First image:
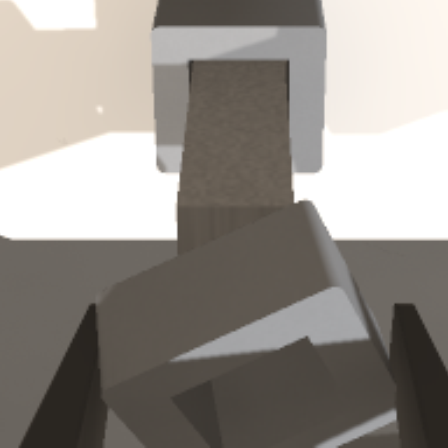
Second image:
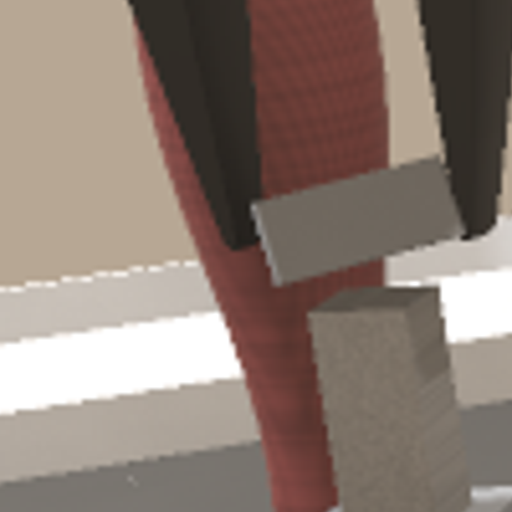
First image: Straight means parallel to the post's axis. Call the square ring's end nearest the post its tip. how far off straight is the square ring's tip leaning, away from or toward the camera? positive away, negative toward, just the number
-8°
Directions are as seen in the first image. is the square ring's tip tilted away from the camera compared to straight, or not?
no
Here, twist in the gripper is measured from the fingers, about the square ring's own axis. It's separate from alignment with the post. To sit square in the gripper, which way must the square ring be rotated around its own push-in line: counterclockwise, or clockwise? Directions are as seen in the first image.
It must be rotated clockwise, by 22 degrees.
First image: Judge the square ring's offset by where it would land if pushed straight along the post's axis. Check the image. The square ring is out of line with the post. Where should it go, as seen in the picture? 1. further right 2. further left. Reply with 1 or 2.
2
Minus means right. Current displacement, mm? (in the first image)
-1 mm
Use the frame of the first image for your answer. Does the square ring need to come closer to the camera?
Yes.
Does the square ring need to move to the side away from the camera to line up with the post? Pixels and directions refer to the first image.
No
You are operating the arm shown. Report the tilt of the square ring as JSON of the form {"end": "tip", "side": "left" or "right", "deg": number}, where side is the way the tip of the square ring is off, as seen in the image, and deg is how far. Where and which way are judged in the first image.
{"end": "tip", "side": "left", "deg": 12}
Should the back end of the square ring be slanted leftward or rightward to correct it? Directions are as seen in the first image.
It should be slanted leftward.
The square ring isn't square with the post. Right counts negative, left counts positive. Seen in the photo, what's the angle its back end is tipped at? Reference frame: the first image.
-12°
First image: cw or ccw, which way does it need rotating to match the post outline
cw
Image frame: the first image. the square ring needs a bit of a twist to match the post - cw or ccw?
cw
